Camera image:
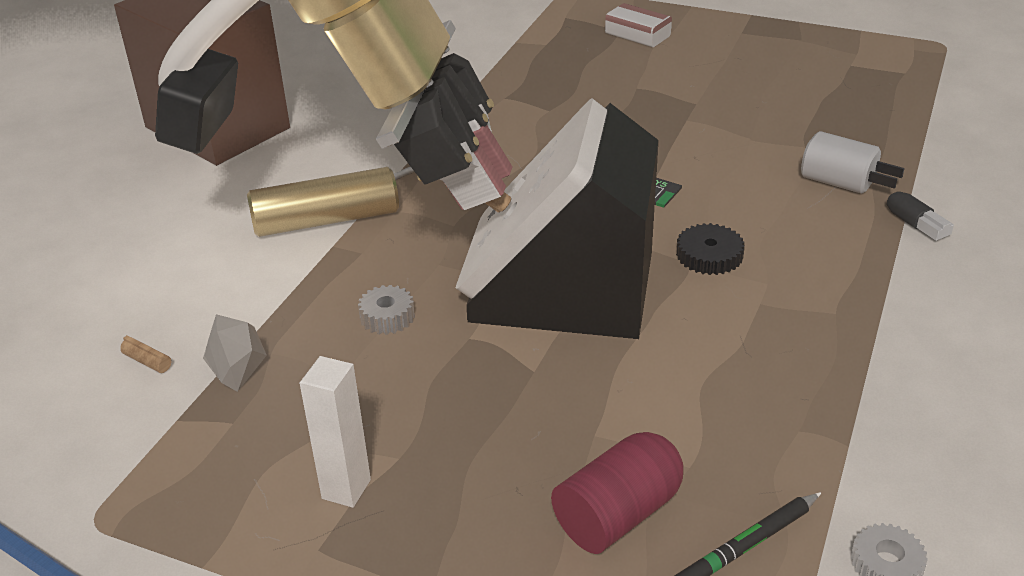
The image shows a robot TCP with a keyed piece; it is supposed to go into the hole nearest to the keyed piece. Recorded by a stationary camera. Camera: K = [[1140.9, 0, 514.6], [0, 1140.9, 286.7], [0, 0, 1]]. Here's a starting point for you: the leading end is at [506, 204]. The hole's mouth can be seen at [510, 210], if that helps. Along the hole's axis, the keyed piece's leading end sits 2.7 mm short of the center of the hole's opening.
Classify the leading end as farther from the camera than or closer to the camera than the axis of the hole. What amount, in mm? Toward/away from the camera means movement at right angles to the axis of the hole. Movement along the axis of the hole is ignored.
Can't tell exactly from this view: somewhere between 1.0 mm closer and 10.0 mm farther. I'd look again from closer, or from another side.
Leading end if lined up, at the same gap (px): [506, 207]
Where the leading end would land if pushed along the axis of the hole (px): [510, 207]
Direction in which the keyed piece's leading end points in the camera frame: [0.79, 0.55, 0.25]
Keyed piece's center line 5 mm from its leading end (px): [498, 199]
